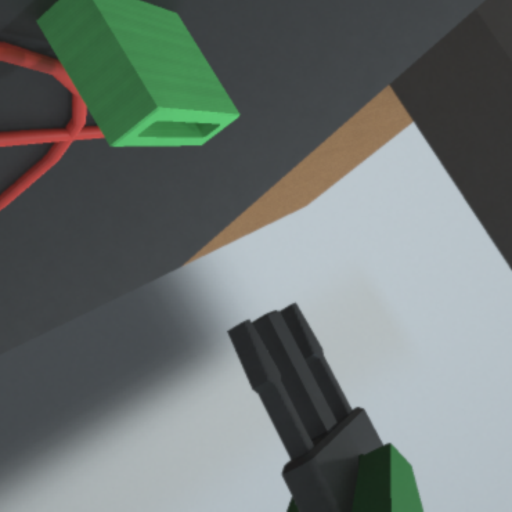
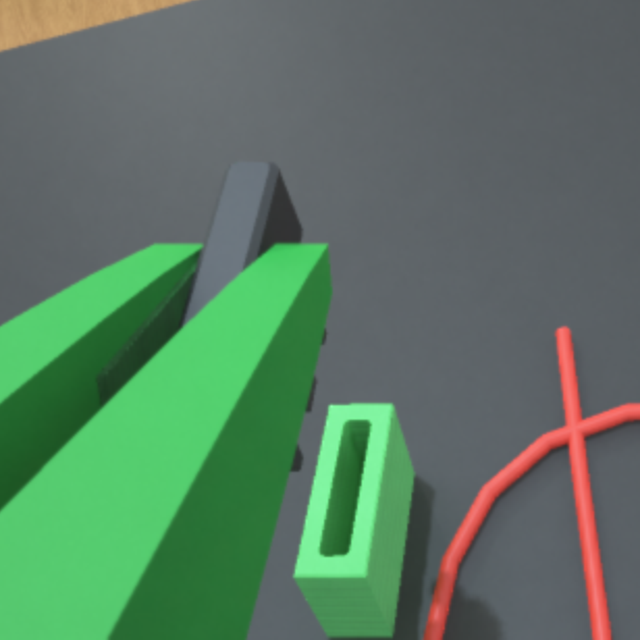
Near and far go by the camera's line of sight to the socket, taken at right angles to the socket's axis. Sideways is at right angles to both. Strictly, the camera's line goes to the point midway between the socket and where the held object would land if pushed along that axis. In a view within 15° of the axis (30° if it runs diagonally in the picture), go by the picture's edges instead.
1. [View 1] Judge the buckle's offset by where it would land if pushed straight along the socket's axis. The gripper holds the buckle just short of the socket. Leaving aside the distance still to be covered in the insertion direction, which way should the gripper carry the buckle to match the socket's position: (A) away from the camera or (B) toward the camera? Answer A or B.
A
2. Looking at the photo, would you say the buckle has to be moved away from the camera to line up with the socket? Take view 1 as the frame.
Yes
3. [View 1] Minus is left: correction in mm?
5.4 mm
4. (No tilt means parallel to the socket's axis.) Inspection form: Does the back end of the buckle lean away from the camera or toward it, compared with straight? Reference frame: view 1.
The back end leans 4° toward the camera.
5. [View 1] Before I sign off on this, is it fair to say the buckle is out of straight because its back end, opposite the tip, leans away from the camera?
No
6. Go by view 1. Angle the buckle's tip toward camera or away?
toward
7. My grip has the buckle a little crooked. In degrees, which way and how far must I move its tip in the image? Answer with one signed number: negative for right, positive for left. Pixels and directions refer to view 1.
4°
